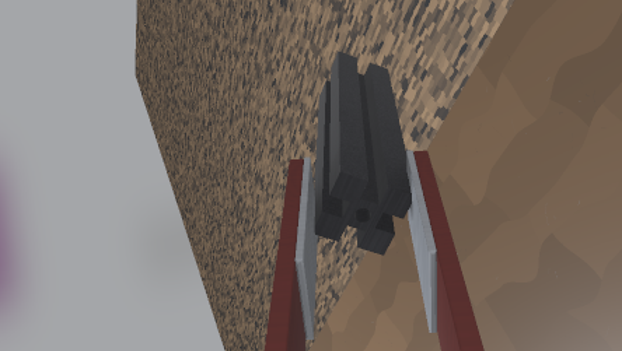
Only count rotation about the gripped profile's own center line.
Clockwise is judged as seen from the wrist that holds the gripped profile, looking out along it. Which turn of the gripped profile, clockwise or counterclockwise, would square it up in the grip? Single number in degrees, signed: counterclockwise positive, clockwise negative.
26
